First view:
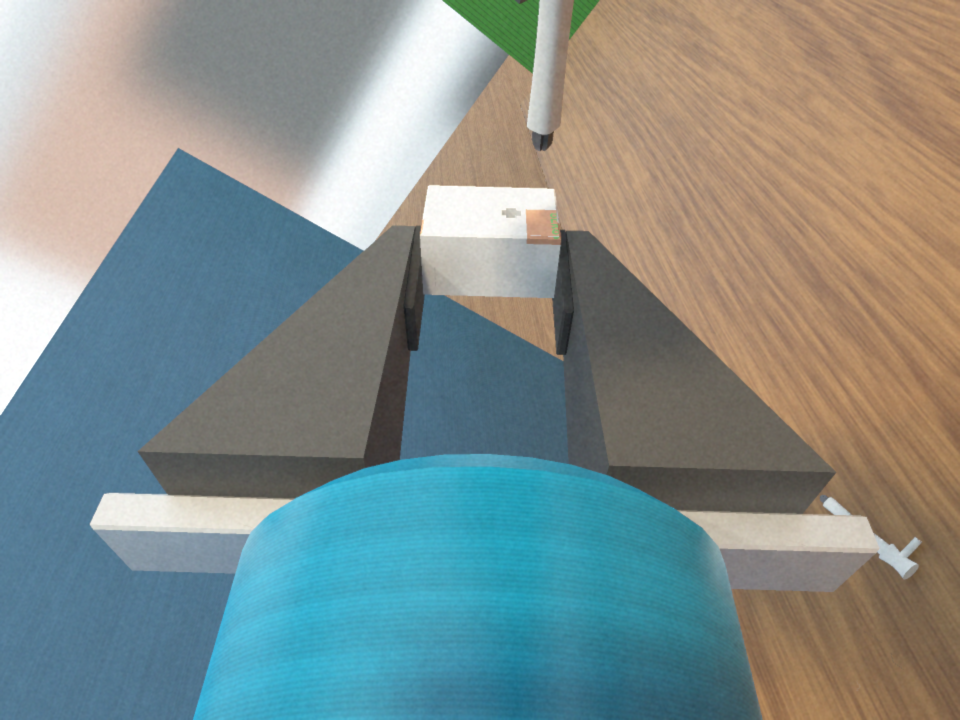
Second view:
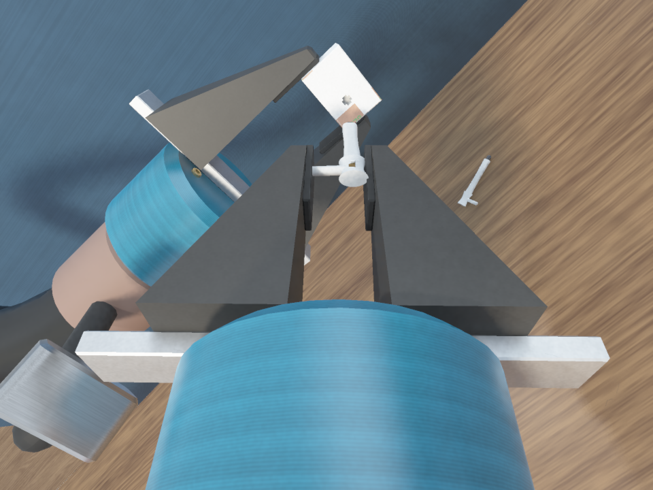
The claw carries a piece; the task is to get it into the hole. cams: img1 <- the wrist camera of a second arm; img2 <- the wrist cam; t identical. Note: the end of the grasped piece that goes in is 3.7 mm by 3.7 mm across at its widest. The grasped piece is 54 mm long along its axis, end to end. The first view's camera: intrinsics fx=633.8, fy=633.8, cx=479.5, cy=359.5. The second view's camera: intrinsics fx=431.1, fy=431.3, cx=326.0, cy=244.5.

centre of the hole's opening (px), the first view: (511, 213)
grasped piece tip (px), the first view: (541, 147)
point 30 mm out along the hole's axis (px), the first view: (519, 71)
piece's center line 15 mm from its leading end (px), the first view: (549, 72)
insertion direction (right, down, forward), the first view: [-0.02, 0.72, 0.69]
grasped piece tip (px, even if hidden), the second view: (349, 125)
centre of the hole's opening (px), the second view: (346, 100)
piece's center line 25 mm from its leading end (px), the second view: (351, 146)
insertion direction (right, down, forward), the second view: [-0.07, -0.46, 0.89]
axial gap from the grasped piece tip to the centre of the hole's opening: 18 mm
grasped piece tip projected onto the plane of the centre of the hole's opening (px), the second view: (344, 116)
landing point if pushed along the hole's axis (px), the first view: (534, 226)
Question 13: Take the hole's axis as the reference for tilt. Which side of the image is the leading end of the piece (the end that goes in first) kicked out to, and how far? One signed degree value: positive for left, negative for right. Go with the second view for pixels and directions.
-5°
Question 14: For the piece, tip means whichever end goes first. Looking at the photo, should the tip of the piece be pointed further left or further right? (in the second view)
It should be pointed further left.
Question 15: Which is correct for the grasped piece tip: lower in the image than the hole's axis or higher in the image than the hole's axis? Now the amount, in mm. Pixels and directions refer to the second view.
7 mm lower
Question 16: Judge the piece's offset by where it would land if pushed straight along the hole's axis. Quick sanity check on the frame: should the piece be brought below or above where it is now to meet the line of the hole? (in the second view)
Above
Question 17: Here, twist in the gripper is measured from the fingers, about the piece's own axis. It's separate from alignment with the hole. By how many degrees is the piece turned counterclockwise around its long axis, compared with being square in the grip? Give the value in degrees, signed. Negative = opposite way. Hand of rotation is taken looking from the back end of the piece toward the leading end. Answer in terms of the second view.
2
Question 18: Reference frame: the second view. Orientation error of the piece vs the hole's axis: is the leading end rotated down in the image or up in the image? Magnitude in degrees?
5° up
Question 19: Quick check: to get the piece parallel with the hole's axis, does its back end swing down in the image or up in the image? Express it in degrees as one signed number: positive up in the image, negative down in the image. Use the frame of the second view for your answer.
5
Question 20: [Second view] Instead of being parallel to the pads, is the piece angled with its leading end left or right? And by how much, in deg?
0°
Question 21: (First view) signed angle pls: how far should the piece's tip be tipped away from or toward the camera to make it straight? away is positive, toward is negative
-7°
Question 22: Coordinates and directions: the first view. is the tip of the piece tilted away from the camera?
yes
